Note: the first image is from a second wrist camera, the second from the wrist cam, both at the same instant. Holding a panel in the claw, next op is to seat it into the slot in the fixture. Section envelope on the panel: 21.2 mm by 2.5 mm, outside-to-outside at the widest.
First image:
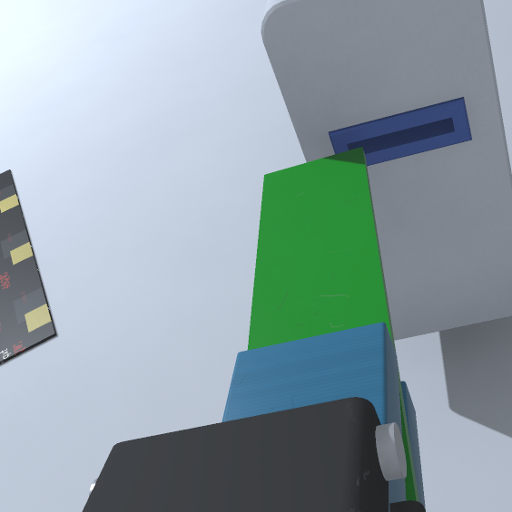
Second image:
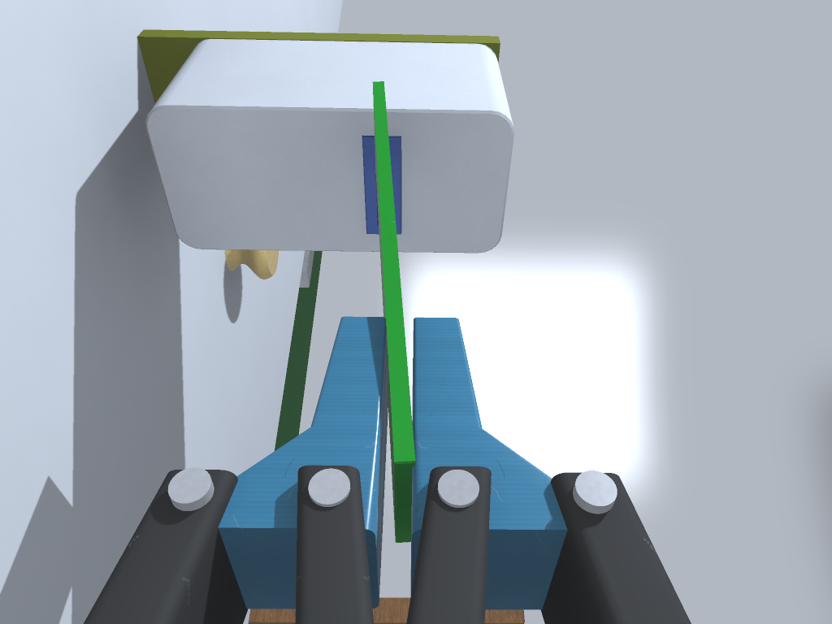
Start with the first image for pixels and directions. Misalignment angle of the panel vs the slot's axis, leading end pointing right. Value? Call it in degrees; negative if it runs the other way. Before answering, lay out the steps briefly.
Leading end at [314, 165]
50 mm back along its center line: [318, 302]
If it were straight, that would be at [305, 325]
The difference has a component of 15.0 px right
At about 6.36 px/mm, that's 15.0 / 6.36 = 2.4 mm
Its back end leans asin(2.4 / 50) = 3° that way, so its leading end points left
Answer: -3
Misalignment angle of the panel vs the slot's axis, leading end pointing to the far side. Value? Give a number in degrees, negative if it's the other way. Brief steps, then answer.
If it were straight, the panel would be seen about 30° from end-on
It's seen about 25° from end-on
Its back end leans 30 - 25 = 5° to the near side, so its leading end points to the far side
Answer: 5
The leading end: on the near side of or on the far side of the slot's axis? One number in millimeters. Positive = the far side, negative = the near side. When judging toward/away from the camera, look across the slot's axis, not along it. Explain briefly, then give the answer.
The first image: leading end at [314, 165], slot at [400, 137]
The second image: leading end at [379, 124], slot at [382, 189]
Let g be the gap along the axis, d the offset away from the first image's camera, and s the offset to the right in the first image
s ≈ -17.9 mm
In the first image it looks 3.4 mm out along the axis: 0.47 g + 0.88 d + 0.1 s = 3.4
In the second image it looks -14.7 mm out along the axis: 0.52 g - 0.14 d + 0.84 s = -14.7
Solving: g = 2.0 mm, d = 4.9 mm
Answer: 4.9
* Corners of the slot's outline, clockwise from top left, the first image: [346, 144], [452, 117], [455, 131], [351, 157]
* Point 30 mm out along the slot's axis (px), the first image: [409, 219]
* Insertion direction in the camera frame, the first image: [-0.01, -0.66, 0.75]
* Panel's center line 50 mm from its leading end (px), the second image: [388, 267]
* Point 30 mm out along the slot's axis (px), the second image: [377, 261]
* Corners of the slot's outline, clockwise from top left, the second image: [375, 149], [388, 150], [389, 225], [377, 225]
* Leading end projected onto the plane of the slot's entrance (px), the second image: [379, 120]
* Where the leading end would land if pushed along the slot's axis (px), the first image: [315, 160]
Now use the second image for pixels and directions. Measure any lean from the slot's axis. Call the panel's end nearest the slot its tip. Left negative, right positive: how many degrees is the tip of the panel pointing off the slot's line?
-5°
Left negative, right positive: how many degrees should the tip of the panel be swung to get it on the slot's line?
5°
